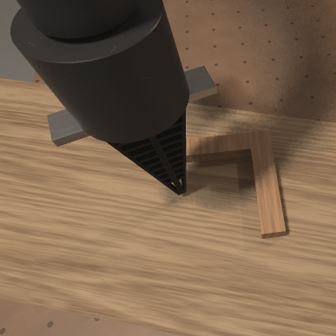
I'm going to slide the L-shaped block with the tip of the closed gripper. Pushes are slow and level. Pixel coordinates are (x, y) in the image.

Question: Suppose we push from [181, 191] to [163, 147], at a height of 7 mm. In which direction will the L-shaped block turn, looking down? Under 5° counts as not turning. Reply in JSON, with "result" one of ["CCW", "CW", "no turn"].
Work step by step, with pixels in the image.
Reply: In the image, it goes mostly up.
The center of mass is at [239, 166].
The push's line passes left of the center of mass.
Pushing up, left of the center of mass, turns it clockwise.
Answer: {"result": "CW"}
